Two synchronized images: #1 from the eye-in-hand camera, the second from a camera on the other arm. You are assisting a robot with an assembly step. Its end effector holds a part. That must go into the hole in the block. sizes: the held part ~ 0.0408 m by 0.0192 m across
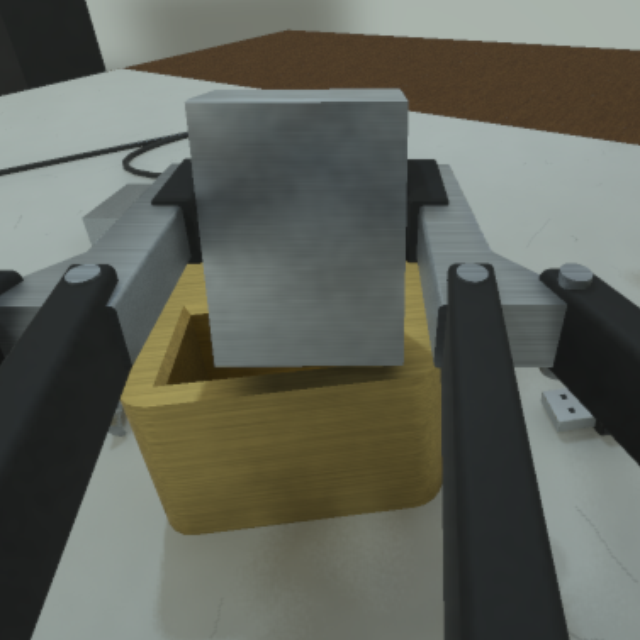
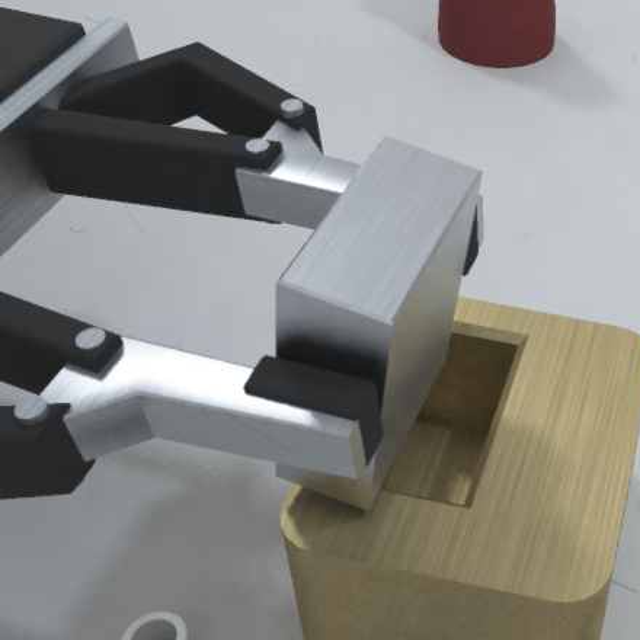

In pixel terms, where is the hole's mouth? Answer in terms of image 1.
(271, 331)

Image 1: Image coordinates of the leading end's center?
(313, 343)

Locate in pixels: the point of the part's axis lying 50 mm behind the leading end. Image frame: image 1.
(304, 131)

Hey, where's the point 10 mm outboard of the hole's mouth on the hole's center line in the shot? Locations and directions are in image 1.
(265, 300)

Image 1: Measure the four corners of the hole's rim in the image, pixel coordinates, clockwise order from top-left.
(189, 309), (360, 291), (367, 357), (163, 379)

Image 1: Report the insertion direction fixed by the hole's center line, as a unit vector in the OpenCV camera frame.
[0.06, 0.89, 0.46]

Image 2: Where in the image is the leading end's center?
(366, 415)

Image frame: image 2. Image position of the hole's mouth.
(436, 401)

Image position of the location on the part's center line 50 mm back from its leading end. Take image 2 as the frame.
(384, 251)

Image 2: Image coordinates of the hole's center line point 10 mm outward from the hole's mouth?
(435, 369)

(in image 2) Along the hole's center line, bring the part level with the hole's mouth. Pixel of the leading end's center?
(367, 430)

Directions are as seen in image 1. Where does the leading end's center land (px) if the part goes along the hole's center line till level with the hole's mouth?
(316, 358)

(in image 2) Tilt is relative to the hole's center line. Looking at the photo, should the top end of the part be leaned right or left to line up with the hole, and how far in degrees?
Left, 7°

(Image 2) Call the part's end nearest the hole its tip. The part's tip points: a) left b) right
a

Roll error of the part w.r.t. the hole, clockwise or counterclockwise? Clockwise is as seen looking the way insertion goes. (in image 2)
clockwise

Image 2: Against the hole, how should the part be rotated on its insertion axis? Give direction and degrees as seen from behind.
Anticlockwise 4°

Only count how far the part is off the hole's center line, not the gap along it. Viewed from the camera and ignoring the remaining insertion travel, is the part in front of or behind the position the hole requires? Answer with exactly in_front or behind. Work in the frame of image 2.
in_front

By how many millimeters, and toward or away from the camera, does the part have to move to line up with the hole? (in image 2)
7 mm away from the camera.

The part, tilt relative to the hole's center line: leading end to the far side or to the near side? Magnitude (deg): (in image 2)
far side, 7 degrees

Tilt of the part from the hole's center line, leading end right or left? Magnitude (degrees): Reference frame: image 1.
left, 5 degrees
